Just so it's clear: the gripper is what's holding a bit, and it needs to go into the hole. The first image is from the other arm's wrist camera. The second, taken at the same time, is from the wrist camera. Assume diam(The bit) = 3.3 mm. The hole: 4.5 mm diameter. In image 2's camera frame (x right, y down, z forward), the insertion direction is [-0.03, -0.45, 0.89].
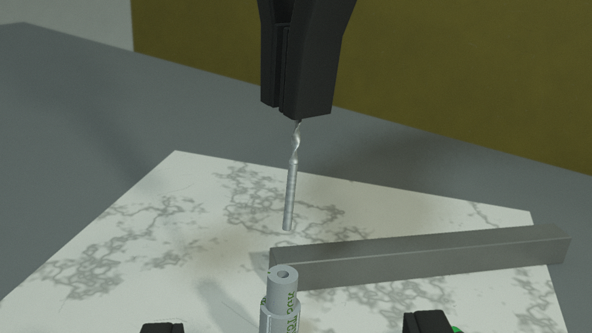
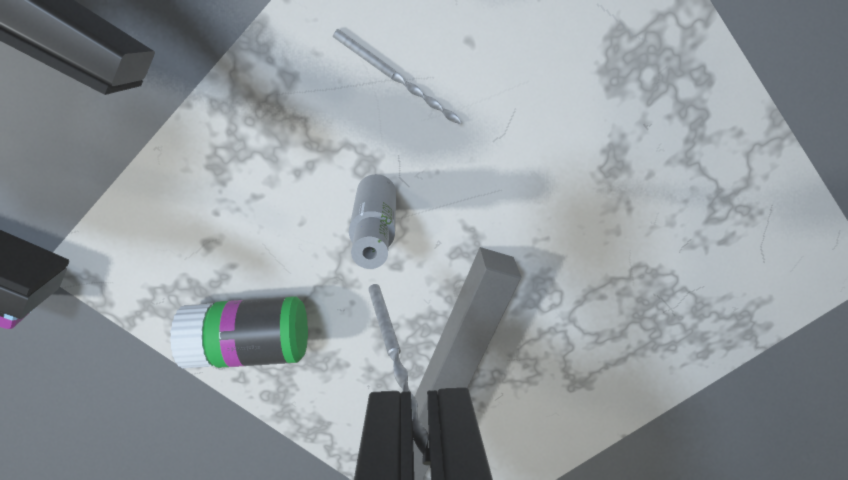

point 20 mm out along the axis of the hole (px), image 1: (286, 227)
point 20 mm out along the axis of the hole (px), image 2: (365, 287)
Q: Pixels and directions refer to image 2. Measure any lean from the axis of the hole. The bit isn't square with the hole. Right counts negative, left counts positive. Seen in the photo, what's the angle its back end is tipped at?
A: -15.7°
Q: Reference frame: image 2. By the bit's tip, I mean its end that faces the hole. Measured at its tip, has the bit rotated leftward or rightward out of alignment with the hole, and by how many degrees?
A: Leftward, 15.7°
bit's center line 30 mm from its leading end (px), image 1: (295, 145)
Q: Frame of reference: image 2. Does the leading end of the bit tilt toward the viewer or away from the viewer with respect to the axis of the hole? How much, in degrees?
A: toward, 10.2 degrees
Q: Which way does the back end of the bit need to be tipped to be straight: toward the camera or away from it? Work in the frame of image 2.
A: The back end needs to be tipped toward the camera.
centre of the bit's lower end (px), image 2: (373, 287)
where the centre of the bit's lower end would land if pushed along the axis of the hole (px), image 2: (376, 257)
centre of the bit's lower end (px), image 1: (286, 230)
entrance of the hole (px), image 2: (369, 253)
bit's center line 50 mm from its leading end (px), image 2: (424, 449)
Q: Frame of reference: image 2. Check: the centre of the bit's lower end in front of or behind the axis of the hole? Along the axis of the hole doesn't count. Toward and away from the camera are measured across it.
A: behind
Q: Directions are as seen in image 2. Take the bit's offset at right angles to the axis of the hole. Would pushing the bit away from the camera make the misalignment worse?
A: Yes
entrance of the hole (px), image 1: (282, 274)
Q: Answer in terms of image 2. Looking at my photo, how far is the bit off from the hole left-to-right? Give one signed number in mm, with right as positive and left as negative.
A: +2 mm
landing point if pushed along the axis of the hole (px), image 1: (283, 269)
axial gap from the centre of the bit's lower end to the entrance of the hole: 17 mm
